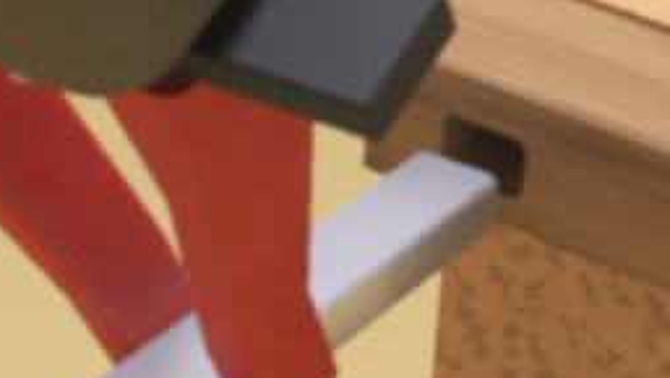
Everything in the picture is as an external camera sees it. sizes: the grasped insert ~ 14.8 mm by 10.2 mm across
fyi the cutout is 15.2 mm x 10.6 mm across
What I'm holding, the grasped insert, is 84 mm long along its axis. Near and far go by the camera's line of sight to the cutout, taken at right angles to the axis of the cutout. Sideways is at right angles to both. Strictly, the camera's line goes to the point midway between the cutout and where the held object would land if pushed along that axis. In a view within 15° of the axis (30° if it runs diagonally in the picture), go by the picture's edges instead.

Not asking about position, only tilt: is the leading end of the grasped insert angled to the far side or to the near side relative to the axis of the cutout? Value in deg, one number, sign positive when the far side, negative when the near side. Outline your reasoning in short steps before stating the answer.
If it were straight, the grasped insert would be seen about 44° from end-on
It's seen about 42° from end-on
Its tail end leans 44 - 42 = 2° to the near side, so its leading end points to the far side
Answer: +2

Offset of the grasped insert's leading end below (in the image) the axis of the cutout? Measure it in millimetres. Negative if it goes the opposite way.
+1.9

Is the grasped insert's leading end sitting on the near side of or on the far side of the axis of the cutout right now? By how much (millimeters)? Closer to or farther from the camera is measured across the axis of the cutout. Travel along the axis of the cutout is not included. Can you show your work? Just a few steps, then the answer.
Leading end at (454, 191), cutout at (482, 157)
Gap along the axis ≈ 7.4 mm
Pushed straight in, it lands at (481, 172)
Its miss has a component of 10.3 px to the far side
Scale that way ≈ 4.8 px/mm
Offset = 10.3 / 4.8 = 2.1 mm
Answer: far side, 2.1 mm

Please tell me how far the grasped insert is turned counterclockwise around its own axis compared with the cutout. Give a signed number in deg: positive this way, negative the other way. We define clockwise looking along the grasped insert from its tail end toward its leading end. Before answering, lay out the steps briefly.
Across its leading end, its midline runs from (413, 177) to (495, 206)
Matched to the cutout, that would run from (413, 176) to (495, 208)
So it's rolled about 2° counterclockwise
Answer: +2
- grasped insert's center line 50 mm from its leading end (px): (261, 334)
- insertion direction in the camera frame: [0.64, -0.45, 0.62]
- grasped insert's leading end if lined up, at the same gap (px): (455, 176)
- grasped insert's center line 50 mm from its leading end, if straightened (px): (252, 335)
